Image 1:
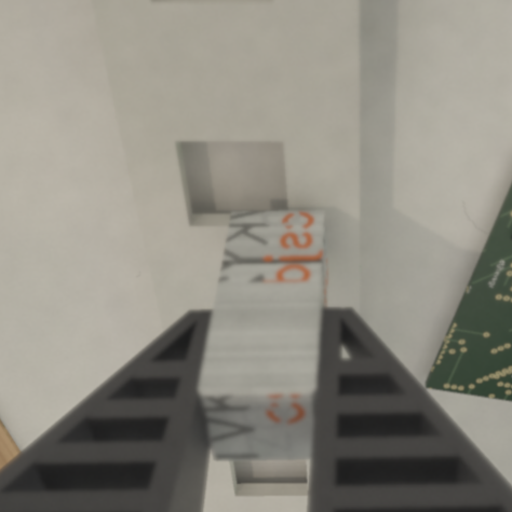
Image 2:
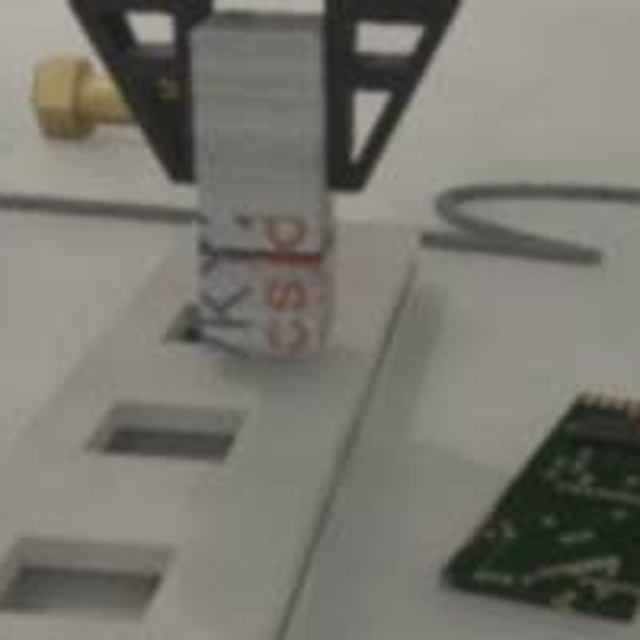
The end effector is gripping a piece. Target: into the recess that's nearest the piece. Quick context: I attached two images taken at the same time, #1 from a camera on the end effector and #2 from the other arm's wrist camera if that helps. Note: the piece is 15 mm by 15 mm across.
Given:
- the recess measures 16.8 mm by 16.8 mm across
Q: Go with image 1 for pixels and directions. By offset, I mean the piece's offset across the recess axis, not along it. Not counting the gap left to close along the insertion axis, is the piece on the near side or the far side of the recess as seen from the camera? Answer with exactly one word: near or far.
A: far

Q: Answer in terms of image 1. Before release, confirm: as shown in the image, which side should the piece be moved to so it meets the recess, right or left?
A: Left

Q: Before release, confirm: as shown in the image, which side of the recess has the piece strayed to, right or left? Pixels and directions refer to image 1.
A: Right
